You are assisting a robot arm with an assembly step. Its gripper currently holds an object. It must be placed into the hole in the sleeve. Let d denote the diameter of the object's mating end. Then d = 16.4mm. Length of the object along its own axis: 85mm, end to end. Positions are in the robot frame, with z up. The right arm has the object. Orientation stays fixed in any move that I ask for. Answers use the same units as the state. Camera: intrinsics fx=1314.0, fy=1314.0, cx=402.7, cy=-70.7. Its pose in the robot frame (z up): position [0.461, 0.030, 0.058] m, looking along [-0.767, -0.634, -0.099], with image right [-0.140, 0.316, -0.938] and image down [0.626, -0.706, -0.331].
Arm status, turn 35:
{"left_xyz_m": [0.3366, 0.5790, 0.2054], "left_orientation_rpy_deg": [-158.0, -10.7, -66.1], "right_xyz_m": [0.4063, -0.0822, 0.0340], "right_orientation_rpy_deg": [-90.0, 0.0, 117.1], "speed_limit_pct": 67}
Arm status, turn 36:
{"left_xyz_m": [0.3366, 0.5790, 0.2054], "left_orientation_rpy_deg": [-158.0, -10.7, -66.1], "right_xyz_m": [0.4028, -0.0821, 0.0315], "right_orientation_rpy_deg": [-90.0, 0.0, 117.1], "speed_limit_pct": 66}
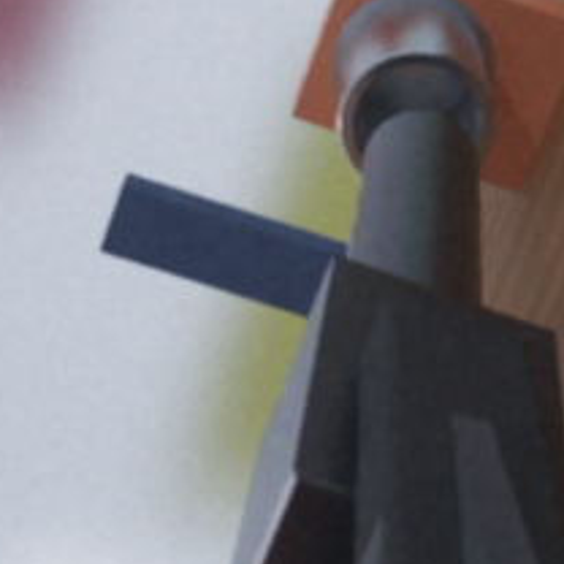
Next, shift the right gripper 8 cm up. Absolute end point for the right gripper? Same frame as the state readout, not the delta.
[0.4028, -0.0821, 0.1115]
